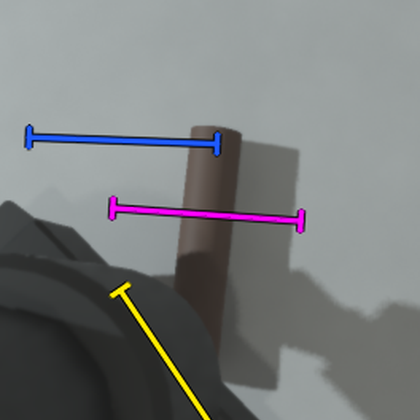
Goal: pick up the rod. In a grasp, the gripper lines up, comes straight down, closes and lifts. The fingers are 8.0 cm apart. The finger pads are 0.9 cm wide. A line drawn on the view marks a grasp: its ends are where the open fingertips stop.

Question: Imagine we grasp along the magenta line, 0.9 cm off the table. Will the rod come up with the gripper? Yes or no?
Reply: Yes
